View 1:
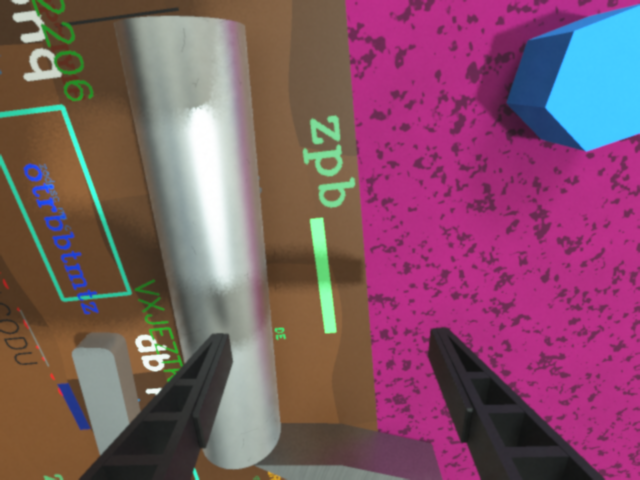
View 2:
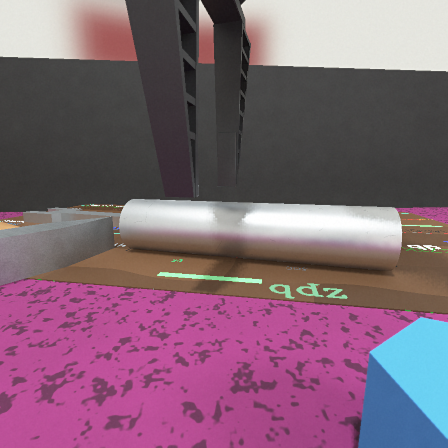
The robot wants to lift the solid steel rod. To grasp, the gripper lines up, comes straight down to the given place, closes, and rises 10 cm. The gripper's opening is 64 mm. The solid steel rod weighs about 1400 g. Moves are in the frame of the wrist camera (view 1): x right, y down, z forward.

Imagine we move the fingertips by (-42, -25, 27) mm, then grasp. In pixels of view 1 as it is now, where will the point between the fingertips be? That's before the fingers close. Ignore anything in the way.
(221, 263)

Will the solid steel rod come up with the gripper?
Yes
